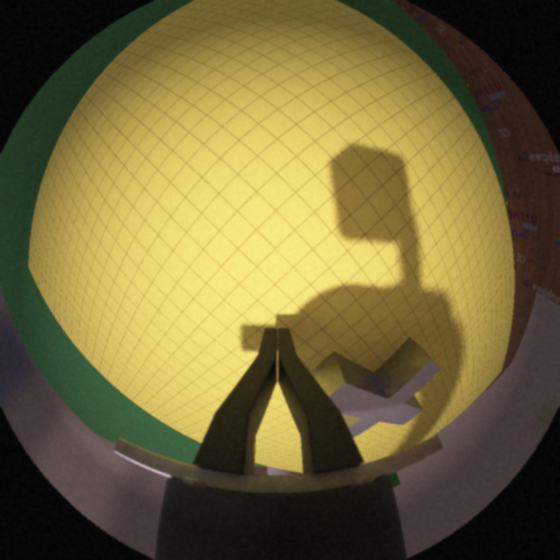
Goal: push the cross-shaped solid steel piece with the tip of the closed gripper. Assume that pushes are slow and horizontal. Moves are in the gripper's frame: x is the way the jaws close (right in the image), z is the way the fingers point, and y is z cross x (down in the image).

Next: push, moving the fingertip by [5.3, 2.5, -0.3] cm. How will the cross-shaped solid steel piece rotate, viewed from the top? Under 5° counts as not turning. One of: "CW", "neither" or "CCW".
CW

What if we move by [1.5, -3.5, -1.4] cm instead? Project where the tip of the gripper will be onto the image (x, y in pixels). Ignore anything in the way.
[323, 297]

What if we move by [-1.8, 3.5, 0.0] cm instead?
[247, 383]

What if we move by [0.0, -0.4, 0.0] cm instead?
[276, 338]
